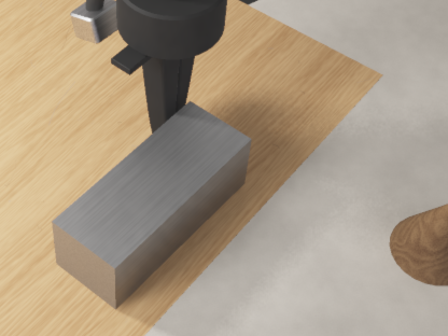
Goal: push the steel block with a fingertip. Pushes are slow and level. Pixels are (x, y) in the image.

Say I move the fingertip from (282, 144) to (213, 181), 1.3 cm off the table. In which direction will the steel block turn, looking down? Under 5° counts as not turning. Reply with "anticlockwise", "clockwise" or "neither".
neither
